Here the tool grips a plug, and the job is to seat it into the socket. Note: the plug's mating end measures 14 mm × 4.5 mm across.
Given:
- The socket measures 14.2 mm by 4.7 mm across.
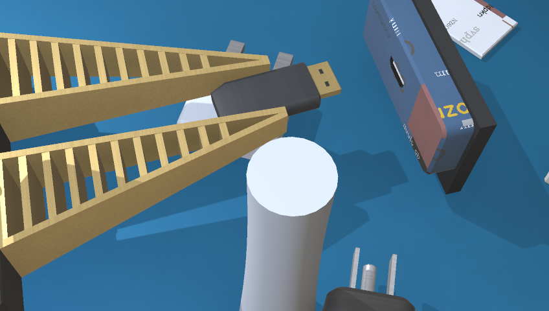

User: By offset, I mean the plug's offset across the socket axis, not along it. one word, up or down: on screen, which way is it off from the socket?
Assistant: up
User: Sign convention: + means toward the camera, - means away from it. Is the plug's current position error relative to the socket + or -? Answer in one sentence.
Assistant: The error is +.
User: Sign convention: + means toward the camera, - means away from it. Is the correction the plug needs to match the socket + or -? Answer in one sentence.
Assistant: The correction is -.
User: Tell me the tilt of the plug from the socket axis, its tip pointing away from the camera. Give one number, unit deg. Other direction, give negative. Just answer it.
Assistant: 2
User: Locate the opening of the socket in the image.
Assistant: (396, 73)
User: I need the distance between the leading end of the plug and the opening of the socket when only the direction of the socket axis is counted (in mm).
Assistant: 25.8 mm
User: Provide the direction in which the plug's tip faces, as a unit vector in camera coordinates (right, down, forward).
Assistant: [0.94, -0.27, 0.19]
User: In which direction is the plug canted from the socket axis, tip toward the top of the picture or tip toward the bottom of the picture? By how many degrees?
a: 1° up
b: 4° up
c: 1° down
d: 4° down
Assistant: b
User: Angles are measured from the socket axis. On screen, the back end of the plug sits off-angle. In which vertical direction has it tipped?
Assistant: Down
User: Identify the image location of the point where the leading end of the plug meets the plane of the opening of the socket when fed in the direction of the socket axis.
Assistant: (398, 65)
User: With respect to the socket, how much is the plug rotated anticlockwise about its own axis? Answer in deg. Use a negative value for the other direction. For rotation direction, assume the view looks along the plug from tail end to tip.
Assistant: 0
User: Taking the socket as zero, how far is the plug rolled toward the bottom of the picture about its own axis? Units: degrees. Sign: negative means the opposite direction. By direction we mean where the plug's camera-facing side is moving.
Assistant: 0
